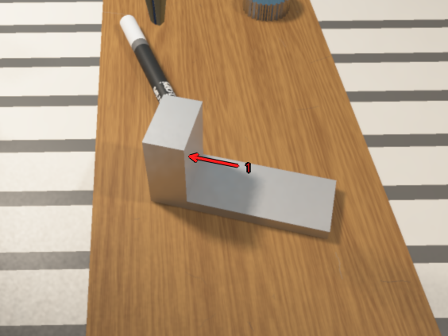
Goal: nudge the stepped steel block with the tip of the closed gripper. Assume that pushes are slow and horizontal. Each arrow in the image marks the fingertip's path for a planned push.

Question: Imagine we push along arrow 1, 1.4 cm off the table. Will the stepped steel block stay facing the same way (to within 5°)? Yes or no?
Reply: No
